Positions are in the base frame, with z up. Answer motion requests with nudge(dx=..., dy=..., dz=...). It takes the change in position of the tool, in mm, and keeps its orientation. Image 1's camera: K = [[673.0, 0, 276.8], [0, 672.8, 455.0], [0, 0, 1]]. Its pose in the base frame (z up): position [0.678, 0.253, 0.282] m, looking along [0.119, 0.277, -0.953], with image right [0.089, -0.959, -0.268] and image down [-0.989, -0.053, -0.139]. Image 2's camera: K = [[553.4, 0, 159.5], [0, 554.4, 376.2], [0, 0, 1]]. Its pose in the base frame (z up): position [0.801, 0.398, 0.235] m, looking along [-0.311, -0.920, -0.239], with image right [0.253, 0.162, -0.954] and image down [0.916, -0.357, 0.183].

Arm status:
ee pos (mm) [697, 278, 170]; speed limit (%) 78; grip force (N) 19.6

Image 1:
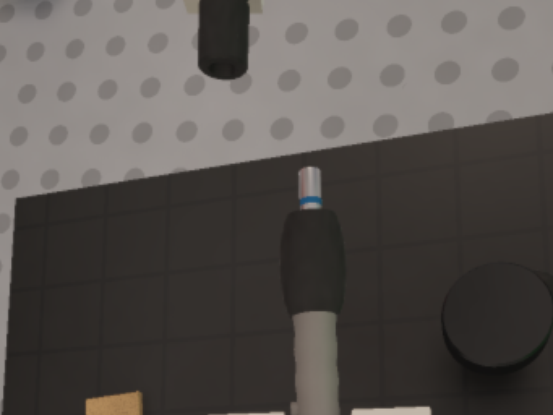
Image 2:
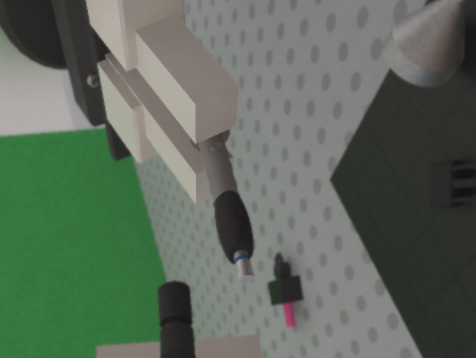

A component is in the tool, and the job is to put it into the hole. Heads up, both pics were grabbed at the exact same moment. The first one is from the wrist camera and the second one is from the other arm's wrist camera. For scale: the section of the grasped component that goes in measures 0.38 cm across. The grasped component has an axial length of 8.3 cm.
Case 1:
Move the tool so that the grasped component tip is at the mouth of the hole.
nudge(dx=4, dy=8, dz=22)
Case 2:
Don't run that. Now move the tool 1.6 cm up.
nudge(dx=0, dy=0, dz=16)
